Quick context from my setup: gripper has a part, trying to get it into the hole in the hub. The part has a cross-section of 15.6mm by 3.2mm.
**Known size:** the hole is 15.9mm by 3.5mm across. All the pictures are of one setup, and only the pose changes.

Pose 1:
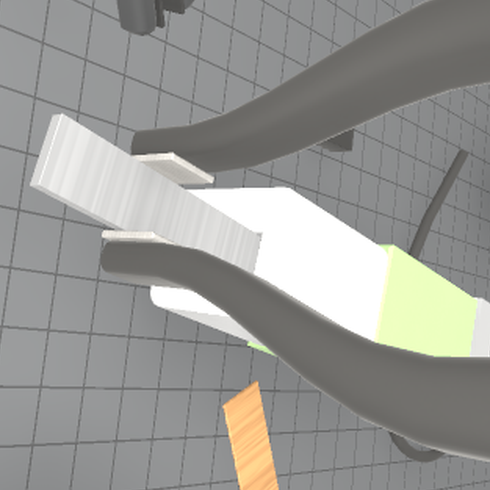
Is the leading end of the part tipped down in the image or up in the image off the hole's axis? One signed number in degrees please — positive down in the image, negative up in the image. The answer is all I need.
2
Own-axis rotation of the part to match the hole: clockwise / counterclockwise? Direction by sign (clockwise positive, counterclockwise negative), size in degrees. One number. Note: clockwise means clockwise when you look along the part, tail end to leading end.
0
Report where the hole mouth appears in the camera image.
(249, 260)
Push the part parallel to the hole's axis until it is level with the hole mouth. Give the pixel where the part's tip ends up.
(254, 266)

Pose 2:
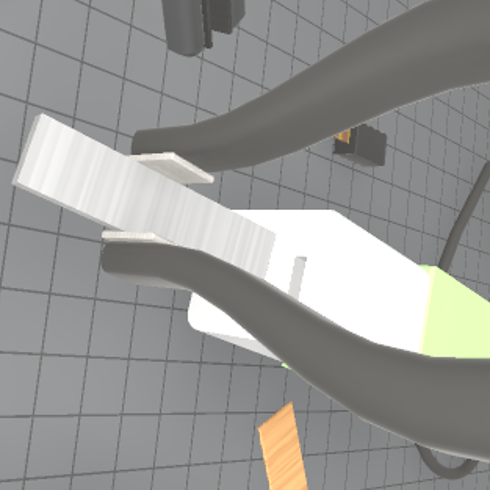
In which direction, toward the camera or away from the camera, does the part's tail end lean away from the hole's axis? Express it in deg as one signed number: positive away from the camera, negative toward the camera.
12
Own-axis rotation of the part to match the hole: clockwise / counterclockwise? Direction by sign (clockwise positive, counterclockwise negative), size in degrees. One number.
-1
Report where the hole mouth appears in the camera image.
(293, 285)
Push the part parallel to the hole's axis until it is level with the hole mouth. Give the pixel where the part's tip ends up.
(291, 276)
